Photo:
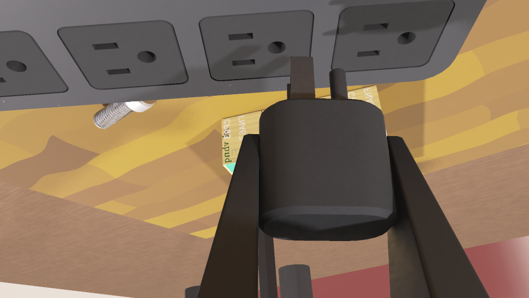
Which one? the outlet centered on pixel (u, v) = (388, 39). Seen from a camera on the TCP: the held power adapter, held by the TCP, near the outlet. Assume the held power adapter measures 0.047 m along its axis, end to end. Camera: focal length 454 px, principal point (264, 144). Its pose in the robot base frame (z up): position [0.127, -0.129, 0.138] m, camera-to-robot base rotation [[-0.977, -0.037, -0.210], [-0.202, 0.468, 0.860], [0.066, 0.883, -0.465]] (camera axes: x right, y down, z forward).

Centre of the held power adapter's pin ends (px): (316, 71)
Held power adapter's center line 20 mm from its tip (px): (320, 132)
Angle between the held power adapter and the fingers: 0 deg
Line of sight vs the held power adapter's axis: 53 deg
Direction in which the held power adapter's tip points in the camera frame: [0.00, -0.88, 0.47]
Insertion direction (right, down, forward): [-0.07, -0.88, 0.46]
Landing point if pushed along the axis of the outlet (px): (310, 30)
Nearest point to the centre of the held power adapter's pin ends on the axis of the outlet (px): (397, 79)
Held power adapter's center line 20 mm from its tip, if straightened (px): (325, 132)
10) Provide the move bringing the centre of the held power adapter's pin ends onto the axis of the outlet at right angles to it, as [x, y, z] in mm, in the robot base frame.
[-26.0, 0.9, 0.0]
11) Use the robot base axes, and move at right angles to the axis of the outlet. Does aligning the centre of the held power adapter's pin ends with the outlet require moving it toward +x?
No
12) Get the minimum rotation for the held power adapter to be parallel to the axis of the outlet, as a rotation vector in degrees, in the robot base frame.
[1, -4, 0]
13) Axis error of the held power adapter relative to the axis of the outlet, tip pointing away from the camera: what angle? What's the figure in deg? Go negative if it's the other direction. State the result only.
1
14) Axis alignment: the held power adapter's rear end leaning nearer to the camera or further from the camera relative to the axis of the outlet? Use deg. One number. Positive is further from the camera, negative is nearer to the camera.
-1
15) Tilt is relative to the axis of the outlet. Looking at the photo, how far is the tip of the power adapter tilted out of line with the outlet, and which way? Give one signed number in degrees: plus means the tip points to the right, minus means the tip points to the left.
4°
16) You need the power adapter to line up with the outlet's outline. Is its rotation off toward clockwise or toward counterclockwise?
It's off toward clockwise.
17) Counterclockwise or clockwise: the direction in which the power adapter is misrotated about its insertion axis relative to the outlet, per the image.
clockwise
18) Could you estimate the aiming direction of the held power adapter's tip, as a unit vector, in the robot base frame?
[-0.07, -0.01, -1.00]
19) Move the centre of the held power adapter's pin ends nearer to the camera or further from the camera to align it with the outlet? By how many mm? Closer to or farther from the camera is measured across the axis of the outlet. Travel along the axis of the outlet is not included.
13.2 mm further
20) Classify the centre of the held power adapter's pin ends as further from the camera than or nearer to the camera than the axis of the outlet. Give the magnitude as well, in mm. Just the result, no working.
13.2 mm nearer
